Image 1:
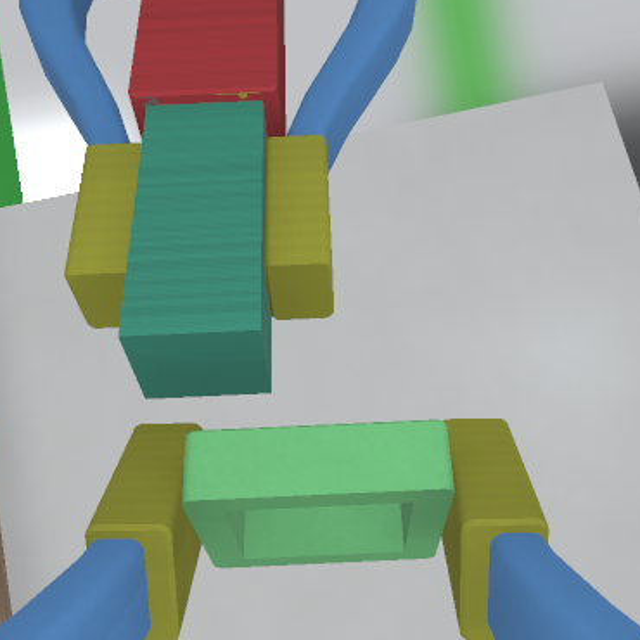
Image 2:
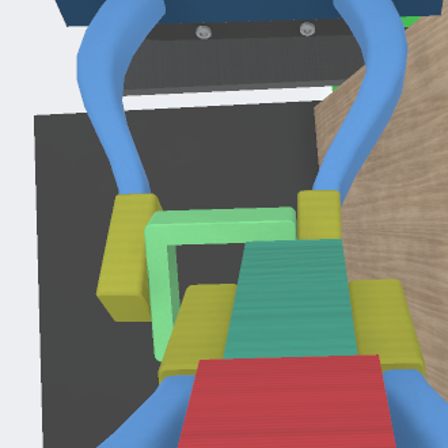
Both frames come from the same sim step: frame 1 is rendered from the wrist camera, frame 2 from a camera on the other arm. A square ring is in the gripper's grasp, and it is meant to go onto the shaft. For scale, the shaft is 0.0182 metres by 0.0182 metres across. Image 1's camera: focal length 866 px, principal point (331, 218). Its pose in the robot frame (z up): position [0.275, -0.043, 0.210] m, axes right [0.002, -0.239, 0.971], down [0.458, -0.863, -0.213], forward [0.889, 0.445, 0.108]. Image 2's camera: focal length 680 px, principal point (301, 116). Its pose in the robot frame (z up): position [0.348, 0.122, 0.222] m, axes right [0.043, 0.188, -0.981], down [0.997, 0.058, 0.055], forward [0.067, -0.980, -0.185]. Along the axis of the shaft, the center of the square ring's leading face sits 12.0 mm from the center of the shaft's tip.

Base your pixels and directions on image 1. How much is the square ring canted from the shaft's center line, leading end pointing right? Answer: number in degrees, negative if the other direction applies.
0
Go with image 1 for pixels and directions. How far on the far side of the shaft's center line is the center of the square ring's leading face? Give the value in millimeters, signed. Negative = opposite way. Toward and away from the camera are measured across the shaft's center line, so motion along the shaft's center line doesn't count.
+6.5
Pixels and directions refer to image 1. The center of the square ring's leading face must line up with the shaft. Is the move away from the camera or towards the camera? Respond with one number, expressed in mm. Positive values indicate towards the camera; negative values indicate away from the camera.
+6.5
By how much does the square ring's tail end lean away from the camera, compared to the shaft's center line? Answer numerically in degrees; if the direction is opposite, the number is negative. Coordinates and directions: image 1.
+2
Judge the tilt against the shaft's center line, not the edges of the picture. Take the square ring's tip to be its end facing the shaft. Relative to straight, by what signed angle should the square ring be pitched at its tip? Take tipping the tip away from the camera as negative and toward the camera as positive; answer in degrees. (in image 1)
-2°
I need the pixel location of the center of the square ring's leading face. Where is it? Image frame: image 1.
(319, 468)
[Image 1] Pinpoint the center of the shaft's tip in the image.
(199, 366)
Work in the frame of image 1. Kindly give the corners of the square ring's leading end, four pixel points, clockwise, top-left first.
(183, 430), (447, 418), (428, 499), (217, 509)
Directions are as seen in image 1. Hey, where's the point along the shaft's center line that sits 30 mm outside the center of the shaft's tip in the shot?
(186, 601)
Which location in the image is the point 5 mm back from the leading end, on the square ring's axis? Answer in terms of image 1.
(321, 505)
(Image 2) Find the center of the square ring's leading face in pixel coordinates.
(223, 293)
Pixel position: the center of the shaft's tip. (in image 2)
(295, 283)
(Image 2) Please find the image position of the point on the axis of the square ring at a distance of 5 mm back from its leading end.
(226, 282)
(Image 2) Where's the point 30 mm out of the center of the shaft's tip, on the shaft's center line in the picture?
(296, 222)
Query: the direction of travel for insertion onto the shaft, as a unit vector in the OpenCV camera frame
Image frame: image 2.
[0.00, 0.24, -0.97]
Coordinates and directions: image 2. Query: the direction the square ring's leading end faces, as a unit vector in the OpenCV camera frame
[0.00, 0.20, -0.98]
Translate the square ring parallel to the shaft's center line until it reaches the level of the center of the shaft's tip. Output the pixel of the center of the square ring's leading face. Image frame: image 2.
(216, 323)
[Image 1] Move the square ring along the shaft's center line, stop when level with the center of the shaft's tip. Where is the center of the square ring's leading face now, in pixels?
(317, 387)
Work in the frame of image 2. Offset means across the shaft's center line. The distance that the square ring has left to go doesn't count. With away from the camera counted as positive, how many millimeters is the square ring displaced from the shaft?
10.5 mm
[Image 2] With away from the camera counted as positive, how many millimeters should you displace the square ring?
-10.5 mm
